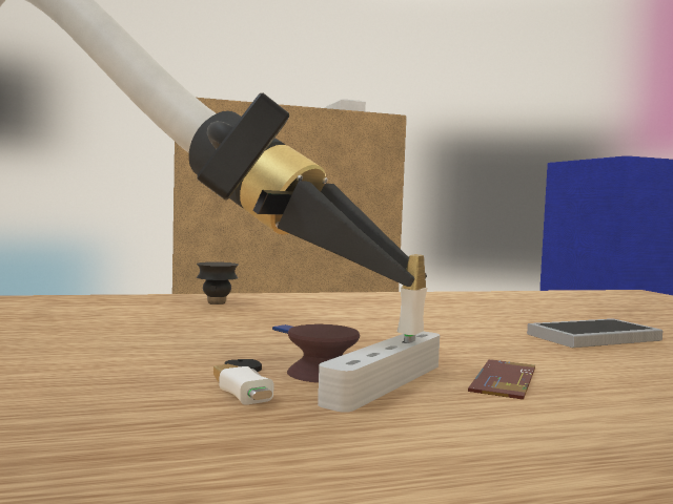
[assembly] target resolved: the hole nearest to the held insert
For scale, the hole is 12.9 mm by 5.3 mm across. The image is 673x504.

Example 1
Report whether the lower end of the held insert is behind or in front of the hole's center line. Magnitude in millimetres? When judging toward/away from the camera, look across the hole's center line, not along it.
Hard to tell from this view: probably between 6.0 mm in front and 8.0 mm behind. I'd look again from closer, or from another side.
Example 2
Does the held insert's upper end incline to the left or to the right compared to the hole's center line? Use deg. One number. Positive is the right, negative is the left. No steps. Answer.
+2
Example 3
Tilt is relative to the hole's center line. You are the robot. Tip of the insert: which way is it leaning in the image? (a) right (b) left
b
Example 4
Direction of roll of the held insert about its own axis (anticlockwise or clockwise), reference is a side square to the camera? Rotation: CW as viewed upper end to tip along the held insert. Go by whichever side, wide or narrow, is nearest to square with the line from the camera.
clockwise
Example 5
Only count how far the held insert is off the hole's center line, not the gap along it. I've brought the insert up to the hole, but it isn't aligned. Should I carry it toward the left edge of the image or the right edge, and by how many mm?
The left edge, 1.4 mm
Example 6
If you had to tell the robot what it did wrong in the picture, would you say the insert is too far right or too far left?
I'd say it's too far right.
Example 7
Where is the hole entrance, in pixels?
(407, 341)
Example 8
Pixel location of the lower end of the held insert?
(409, 341)
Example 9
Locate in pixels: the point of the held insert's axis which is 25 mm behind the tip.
(412, 305)
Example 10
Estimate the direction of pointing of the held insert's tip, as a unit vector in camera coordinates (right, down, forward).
[-0.07, 0.99, 0.13]
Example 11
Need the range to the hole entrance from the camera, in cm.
43.5 cm
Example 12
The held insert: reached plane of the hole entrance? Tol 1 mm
yes
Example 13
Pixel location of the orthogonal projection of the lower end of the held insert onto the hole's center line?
(407, 340)
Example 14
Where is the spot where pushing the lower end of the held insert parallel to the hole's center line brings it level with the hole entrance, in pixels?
(409, 341)
